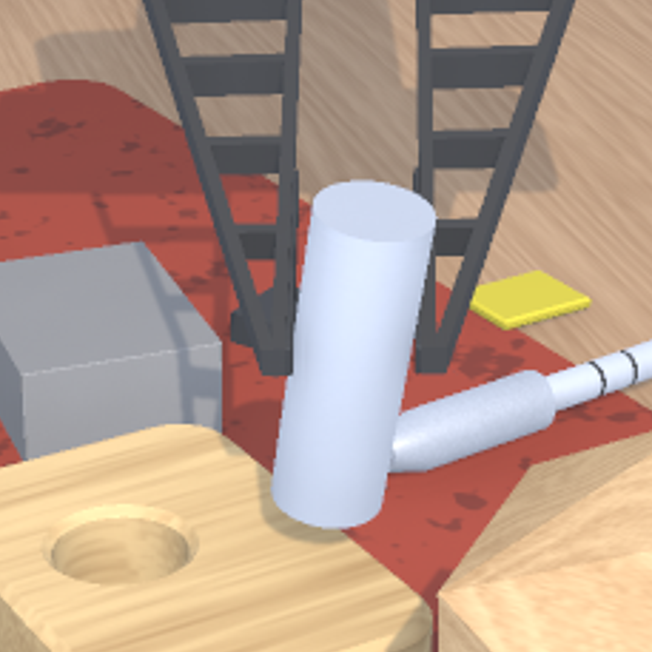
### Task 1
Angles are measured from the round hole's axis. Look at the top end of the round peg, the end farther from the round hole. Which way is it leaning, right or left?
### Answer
Right
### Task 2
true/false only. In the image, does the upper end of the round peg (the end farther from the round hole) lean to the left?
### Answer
false
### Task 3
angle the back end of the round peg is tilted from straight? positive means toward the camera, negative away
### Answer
+7°
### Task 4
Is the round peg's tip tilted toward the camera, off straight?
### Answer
No.
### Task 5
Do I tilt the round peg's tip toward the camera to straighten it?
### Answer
Yes.
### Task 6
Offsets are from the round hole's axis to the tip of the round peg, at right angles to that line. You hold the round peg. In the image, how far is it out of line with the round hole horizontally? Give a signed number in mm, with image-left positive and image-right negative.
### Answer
-29.1 mm
